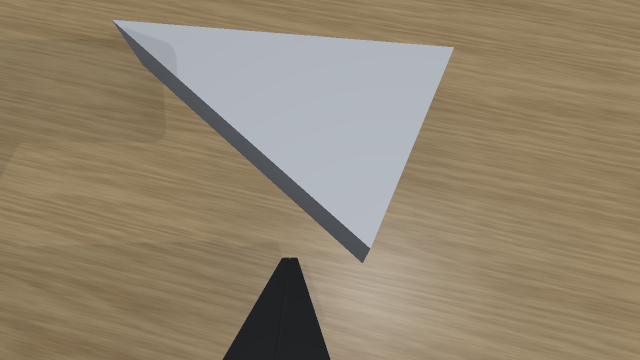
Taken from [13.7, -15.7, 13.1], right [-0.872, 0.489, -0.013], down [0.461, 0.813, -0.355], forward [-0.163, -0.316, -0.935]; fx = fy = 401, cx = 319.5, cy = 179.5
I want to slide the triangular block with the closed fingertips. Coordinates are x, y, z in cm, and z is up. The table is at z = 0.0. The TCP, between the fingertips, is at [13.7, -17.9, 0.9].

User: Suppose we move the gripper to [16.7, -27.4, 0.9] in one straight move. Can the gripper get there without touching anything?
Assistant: Yes.
